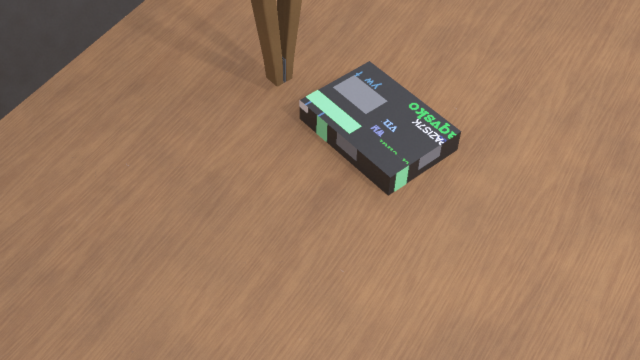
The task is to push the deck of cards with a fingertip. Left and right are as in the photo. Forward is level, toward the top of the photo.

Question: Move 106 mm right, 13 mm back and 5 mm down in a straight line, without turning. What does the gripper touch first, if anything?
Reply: The deck of cards
